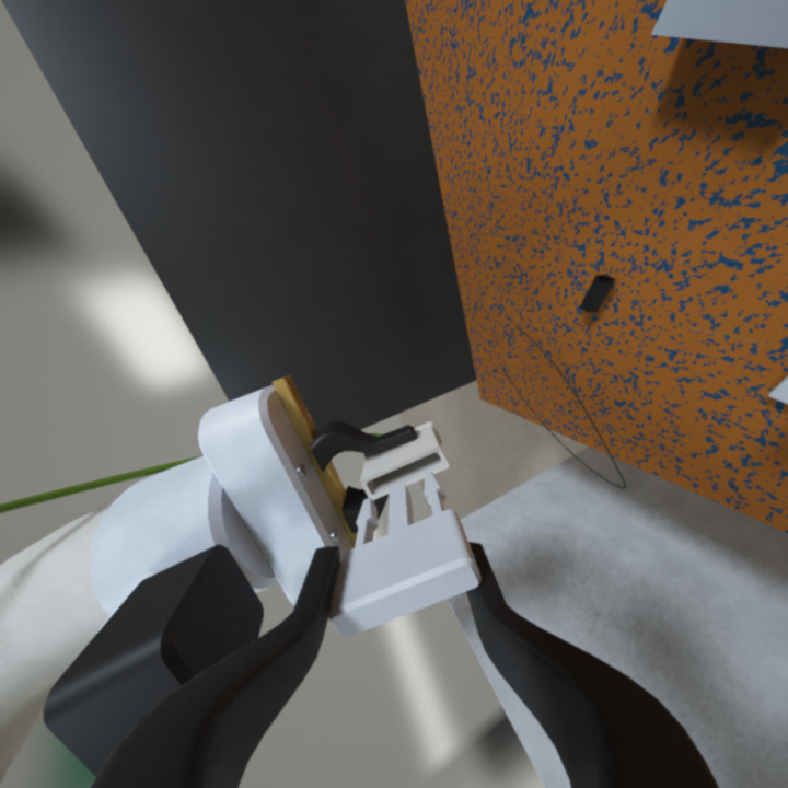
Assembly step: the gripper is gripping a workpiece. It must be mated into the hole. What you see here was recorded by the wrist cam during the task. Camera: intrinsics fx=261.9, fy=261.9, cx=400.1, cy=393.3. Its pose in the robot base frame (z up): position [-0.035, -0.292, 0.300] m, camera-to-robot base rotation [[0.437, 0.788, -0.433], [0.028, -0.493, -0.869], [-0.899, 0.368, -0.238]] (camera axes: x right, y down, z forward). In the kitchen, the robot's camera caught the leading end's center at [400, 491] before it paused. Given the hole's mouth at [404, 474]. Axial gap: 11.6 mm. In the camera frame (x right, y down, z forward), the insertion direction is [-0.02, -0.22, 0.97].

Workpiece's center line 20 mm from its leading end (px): [401, 530]
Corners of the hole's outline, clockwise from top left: [365, 482], [437, 451], [444, 465], [372, 496]
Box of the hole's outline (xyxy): [365, 451, 444, 496]
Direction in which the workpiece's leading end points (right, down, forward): [-0.02, -0.22, 0.98]
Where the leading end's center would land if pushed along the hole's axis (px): [399, 475]
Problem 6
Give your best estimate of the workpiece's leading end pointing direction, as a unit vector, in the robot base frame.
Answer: [-0.60, -0.74, -0.29]
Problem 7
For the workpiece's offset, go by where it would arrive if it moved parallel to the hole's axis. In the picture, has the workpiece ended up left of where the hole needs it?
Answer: Yes
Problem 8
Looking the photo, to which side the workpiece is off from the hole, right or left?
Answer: Left
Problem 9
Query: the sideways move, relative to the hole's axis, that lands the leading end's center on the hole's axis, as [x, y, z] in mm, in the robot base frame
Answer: [0.4, 0.5, -2.0]
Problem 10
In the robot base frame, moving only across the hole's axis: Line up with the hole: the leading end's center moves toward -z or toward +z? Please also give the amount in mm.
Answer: -z, 2.0 mm
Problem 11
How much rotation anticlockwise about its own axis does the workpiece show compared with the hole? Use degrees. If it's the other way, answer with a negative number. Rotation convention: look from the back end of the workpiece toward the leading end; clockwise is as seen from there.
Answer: 0
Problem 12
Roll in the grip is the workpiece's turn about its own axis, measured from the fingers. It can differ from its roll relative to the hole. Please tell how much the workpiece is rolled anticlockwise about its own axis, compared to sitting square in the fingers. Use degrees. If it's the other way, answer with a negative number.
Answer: 24
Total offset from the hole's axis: 2.1 mm
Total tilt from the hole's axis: 0°
